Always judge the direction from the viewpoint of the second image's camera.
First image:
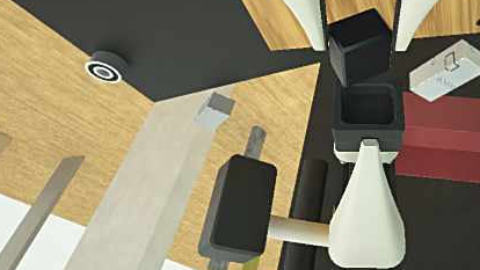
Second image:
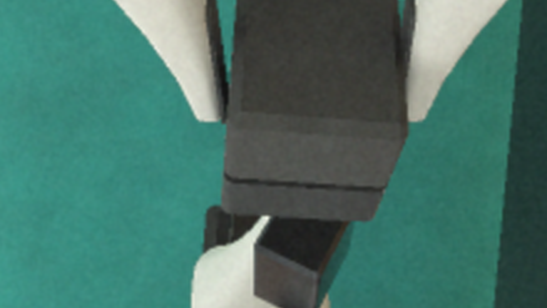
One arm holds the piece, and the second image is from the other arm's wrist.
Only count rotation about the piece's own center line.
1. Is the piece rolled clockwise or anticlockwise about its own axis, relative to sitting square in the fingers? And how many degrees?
Clockwise, 26.2°
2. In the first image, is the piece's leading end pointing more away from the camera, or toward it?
Away
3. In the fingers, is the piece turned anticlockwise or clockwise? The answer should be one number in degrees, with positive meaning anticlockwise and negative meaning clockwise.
-26.2
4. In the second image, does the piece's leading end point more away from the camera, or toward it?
Toward
